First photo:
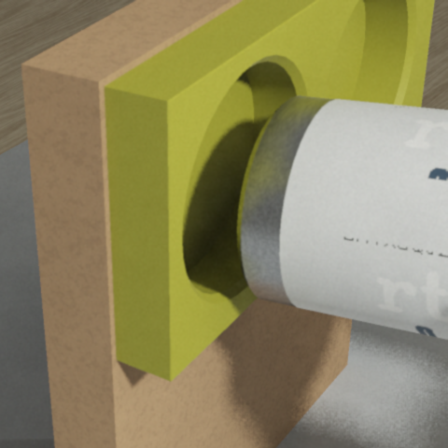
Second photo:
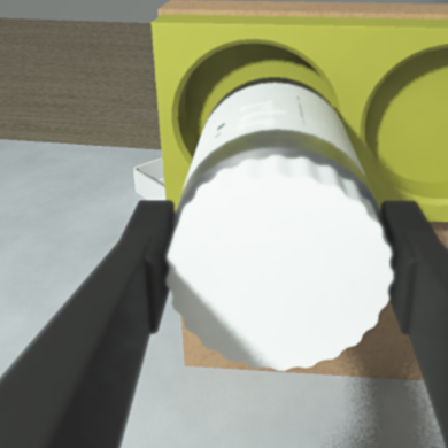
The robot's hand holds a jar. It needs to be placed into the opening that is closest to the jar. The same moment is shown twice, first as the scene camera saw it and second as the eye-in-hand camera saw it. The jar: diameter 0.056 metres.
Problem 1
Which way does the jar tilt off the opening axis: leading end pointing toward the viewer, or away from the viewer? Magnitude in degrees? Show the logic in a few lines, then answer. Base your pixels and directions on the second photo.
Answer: If it were straight, the jar would be seen about 24° from end-on
It's seen about 19° from end-on
Its back end leans 24 - 19 = 5° toward the viewer, so its leading end points away from the viewer
So: away, 5°
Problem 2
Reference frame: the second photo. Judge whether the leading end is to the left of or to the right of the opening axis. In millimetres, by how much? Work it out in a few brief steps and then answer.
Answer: Leading end at (273, 145), opening at (255, 123)
Gap along the axis ≈ 4.8 mm
Pushed straight in, it lands at (274, 140)
Its miss has a component of 21.9 px to the right
Scale that way ≈ 2.49 px/mm
Offset = 21.9 / 2.49 = 8.8 mm
So: right, 8.8 mm
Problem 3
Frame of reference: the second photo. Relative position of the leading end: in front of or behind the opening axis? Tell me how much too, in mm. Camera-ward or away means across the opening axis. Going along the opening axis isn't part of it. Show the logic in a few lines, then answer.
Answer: The second photo: leading end at (273, 145), opening at (255, 123)
The first photo: leading end at (278, 198), opening at (249, 182)
Let g be the gap along the axis, d the offset away from the second photo's camera, and s the offset to the right in the second photo
s ≈ 8.8 mm
In the second photo it looks 6.6 mm out along the axis: 0.38 g + 0.93 d - 0.05 s = 6.6
In the first photo it looks 8.6 mm out along the axis: 0.91 g + 0.15 d + 0.39 s = 8.6
Solving: g = 4.8 mm, d = 5.6 mm
So: behind, 5.6 mm
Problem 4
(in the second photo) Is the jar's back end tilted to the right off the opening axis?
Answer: yes
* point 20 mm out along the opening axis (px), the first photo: (319, 201)
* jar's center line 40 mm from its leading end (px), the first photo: (429, 222)
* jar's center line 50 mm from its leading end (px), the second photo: (276, 198)
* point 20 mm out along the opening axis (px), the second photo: (250, 143)
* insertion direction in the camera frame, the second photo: [0.08, -0.41, 0.91]
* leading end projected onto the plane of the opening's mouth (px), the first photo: (262, 194)
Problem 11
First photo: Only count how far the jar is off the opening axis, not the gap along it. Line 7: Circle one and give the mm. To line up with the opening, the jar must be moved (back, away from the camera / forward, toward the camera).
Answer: Forward, toward the camera, 10.2 mm
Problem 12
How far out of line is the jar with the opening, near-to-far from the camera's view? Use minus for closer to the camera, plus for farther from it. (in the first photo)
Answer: +10.2 mm
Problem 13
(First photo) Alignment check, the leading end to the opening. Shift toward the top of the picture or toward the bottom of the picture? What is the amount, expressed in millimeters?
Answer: up, 2.1 mm
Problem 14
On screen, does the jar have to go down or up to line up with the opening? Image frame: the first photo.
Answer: Up
